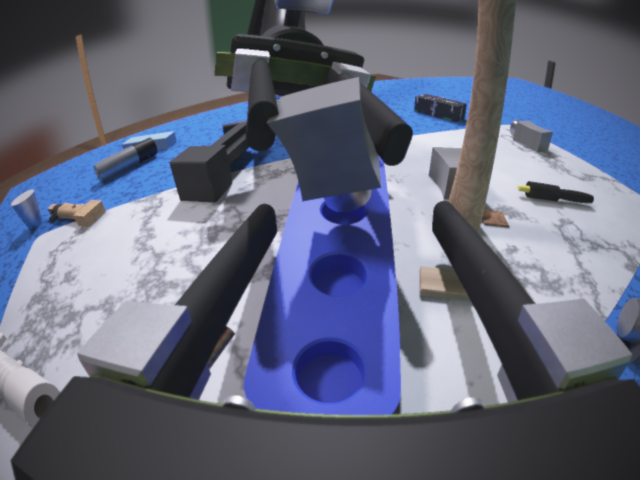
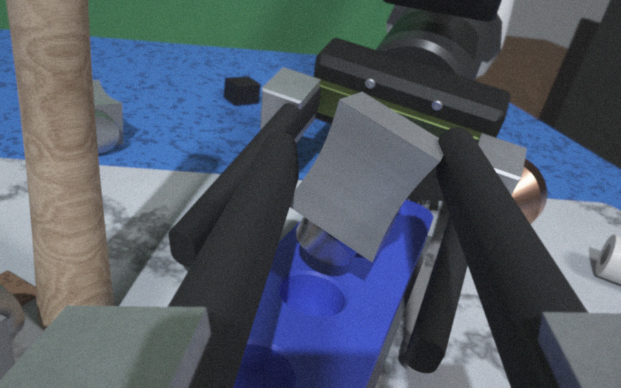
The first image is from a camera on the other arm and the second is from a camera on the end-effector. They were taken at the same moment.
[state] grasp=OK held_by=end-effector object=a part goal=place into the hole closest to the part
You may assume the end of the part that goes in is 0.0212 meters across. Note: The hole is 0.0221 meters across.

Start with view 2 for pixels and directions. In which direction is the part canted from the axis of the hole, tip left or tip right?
Left
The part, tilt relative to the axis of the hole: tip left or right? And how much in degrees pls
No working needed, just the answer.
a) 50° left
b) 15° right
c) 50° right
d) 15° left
d
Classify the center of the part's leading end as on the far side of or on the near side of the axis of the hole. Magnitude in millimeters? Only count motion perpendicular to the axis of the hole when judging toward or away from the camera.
8.5 mm to the far side
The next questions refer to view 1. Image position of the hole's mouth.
[344, 208]
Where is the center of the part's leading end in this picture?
[348, 196]
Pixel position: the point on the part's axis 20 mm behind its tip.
[336, 159]
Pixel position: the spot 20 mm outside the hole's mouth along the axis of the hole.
[344, 173]
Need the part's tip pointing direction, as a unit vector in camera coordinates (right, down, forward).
[0.30, 0.67, 0.68]
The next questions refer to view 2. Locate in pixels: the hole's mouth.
[312, 292]
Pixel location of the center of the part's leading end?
[323, 245]
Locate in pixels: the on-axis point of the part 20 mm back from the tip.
[352, 197]
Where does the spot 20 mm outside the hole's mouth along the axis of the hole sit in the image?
[325, 240]
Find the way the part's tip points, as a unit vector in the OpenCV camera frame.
[-0.45, 0.80, 0.41]
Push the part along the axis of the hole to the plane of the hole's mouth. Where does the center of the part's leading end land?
[315, 277]
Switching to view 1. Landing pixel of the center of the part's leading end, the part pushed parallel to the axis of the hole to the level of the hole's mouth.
[348, 219]
